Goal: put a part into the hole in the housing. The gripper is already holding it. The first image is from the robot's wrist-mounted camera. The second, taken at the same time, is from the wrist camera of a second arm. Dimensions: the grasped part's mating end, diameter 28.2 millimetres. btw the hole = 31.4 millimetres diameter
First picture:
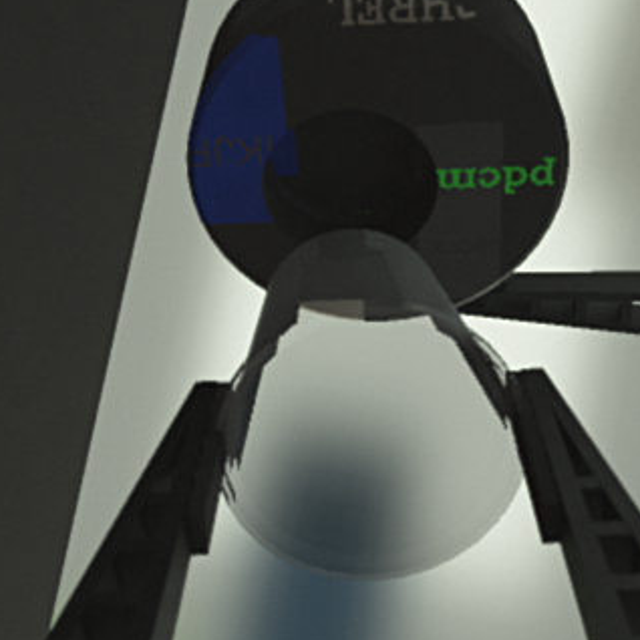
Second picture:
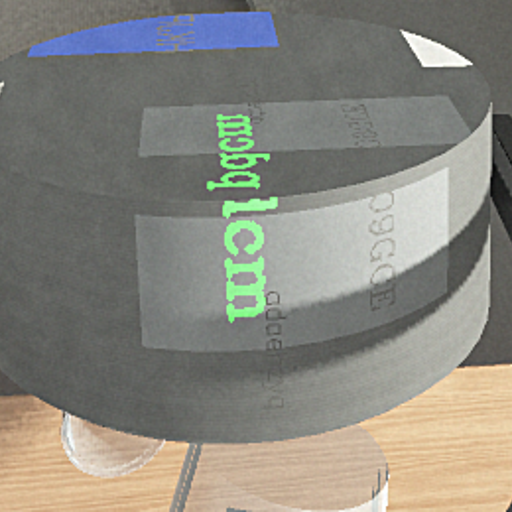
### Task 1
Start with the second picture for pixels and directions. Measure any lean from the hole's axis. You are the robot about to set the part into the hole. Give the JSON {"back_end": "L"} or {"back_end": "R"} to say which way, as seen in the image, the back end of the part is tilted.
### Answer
{"back_end": "L"}
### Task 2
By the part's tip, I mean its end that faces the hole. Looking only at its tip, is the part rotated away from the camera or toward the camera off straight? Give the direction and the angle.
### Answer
Away from the camera, 5°
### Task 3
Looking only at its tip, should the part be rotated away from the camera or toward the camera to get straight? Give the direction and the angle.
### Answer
Toward the camera, 5°
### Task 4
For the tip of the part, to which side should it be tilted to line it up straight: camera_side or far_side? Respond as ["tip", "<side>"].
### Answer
["tip", "camera_side"]
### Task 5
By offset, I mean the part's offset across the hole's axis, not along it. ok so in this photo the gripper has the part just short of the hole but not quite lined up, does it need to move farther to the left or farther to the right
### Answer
farther to the left
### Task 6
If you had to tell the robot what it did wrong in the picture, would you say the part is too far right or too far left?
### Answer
I'd say it's too far right.
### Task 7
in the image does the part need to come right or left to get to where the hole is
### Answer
left
